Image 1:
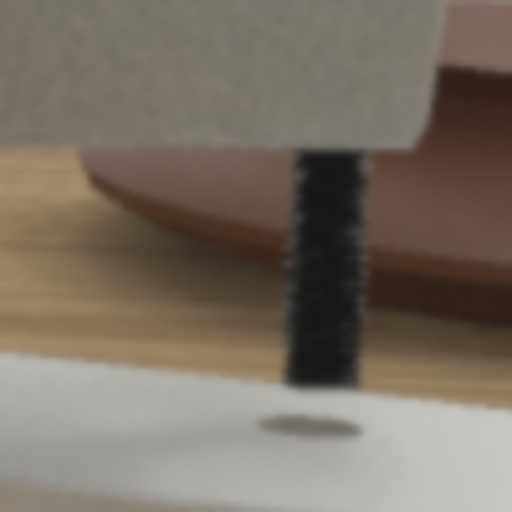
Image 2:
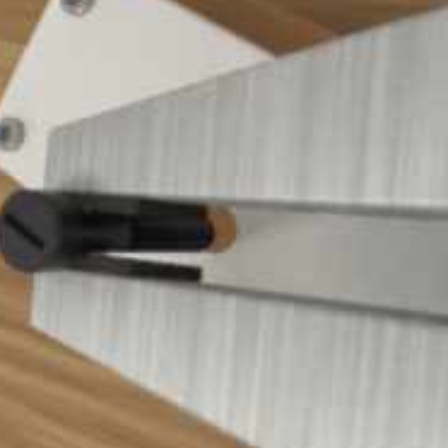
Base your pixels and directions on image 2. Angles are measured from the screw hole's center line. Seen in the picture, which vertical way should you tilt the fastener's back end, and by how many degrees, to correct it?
Up, 2.4°
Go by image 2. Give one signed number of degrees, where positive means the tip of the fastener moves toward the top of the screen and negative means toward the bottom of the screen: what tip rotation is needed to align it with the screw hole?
-2.4
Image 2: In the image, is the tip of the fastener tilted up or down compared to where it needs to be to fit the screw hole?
up
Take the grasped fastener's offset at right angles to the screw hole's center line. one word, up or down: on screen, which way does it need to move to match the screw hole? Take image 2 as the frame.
up
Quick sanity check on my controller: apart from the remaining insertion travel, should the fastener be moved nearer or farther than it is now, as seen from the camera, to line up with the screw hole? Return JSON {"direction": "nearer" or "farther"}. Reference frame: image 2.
{"direction": "nearer"}
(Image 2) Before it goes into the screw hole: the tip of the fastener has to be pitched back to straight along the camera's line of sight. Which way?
Toward the lens
